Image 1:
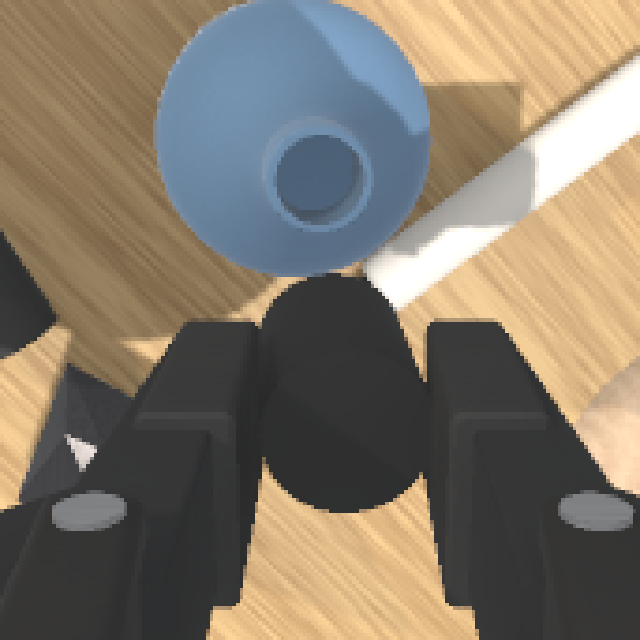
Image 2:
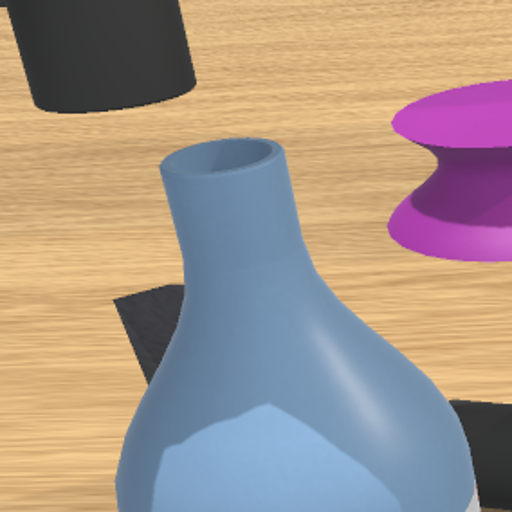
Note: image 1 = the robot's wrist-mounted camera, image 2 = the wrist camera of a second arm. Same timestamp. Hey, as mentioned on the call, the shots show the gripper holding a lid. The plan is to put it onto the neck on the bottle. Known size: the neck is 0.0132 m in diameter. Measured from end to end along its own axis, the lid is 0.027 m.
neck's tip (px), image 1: [320, 180]
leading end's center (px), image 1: [330, 342]
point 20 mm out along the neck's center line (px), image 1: [339, 210]
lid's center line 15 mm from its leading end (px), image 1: [339, 388]
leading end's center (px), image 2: [117, 95]
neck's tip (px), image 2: [221, 155]
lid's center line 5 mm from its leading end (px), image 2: [105, 48]
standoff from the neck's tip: 3.6 mm
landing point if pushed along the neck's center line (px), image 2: [125, 127]
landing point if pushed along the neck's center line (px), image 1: [327, 334]
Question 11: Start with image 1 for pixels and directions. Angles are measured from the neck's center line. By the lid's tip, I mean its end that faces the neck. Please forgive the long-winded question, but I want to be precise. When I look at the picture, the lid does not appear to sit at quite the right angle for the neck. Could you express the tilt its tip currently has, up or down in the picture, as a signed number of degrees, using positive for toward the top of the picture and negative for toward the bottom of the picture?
+2°
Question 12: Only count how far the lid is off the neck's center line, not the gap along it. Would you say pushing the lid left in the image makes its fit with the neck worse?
No
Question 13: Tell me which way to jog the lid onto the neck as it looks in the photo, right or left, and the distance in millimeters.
Left, 0.7 millimeters
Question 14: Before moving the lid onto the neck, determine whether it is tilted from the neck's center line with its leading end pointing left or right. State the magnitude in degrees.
2° right
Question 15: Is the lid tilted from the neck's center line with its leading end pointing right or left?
right
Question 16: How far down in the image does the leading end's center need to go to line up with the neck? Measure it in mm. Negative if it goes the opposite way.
-19.4
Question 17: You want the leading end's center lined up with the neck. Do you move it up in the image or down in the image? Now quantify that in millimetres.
19.4 mm up
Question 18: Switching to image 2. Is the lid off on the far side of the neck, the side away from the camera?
Yes
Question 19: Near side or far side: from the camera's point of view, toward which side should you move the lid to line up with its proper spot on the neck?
Near side
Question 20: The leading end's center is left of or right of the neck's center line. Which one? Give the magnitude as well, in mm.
9.2 mm left
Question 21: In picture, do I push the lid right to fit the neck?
Yes
